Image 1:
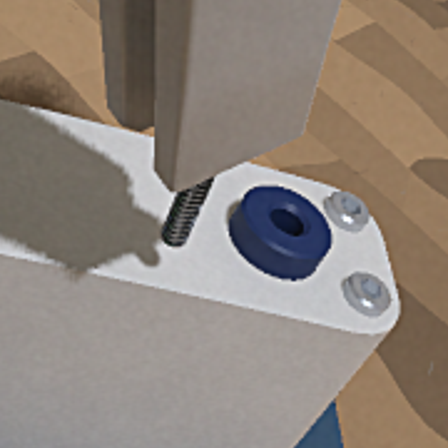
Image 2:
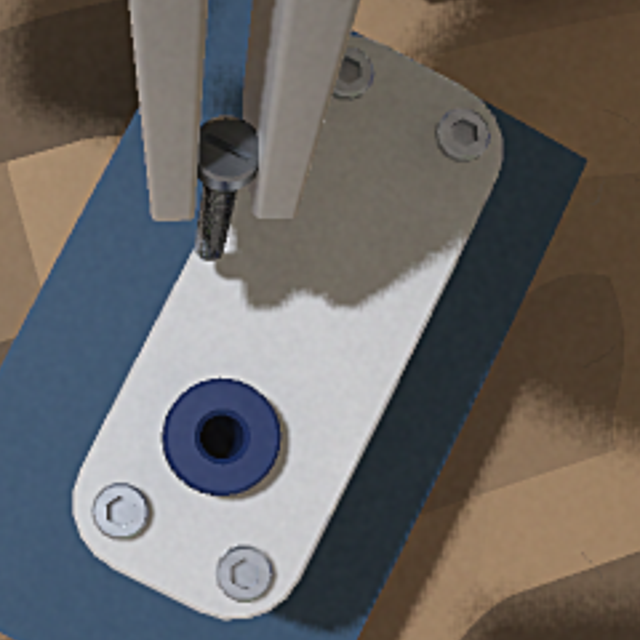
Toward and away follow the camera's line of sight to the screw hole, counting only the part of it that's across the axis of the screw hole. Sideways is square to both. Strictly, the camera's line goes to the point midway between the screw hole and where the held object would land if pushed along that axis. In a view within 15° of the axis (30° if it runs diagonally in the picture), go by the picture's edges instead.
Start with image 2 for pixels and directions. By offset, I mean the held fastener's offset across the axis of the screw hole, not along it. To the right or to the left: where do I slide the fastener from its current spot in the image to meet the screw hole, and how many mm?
To the right, 1 mm
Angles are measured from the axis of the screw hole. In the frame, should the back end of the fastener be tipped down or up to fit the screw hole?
down
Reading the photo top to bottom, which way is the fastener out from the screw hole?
Toward the top
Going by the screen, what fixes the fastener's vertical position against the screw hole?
Bring it lower
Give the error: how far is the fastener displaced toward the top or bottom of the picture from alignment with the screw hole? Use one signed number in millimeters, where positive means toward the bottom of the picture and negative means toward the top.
-18 mm
